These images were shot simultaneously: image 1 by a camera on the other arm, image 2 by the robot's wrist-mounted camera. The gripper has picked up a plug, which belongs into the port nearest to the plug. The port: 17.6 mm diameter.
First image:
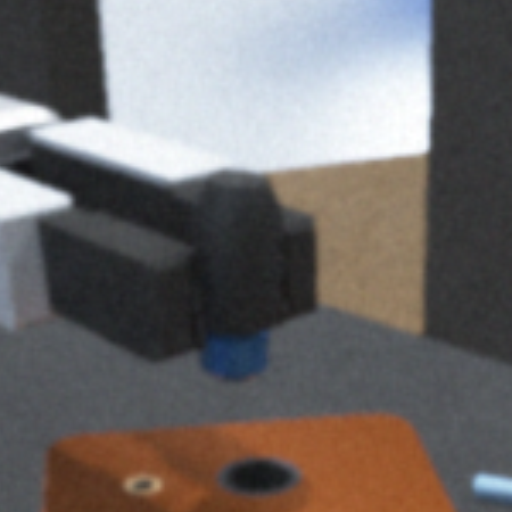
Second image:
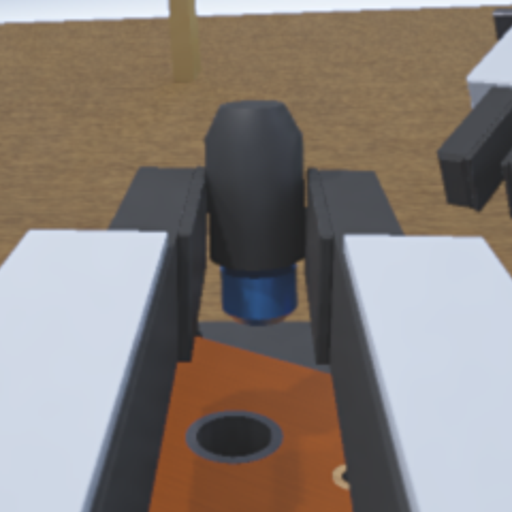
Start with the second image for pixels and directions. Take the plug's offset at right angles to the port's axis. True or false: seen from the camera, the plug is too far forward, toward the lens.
True
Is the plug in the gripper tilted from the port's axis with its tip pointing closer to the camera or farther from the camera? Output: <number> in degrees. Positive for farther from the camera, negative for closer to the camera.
-3
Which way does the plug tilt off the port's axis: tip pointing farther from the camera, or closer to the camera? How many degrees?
3° closer
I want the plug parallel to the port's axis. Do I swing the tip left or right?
Left
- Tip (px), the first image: [233, 372]
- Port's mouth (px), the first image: [259, 476]
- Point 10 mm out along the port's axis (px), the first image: [258, 441]
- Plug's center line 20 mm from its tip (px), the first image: [235, 294]
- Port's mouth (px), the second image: [234, 435]
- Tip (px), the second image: [260, 316]
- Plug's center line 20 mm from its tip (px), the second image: [257, 228]
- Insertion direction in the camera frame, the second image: [0.00, 0.98, 0.20]
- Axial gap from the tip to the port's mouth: 30 mm
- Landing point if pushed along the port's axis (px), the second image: [259, 439]
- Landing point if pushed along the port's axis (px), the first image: [237, 480]
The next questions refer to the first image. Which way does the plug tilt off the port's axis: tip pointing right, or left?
Left
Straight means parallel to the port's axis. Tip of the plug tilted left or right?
Left
